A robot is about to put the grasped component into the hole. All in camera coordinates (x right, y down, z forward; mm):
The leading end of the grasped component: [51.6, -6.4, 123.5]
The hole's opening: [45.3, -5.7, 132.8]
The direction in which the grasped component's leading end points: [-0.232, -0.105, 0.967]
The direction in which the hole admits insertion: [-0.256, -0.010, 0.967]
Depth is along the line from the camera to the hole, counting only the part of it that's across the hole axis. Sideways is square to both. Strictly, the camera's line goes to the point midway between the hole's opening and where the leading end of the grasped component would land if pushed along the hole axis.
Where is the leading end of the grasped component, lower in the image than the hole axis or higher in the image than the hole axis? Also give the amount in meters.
higher, 0.0005 m
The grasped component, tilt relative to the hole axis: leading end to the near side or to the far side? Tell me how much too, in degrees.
far side, 2°
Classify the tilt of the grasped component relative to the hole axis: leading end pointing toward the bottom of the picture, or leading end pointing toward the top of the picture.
up
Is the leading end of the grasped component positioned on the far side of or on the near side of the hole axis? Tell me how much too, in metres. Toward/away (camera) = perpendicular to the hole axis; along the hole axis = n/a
far side, 0.0037 m
